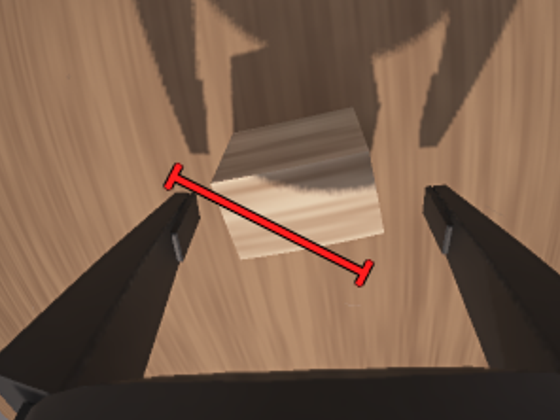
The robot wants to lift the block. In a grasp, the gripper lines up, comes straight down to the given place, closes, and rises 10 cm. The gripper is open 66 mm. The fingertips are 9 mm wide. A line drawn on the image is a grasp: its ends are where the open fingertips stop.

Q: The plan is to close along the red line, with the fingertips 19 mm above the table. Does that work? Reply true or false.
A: false
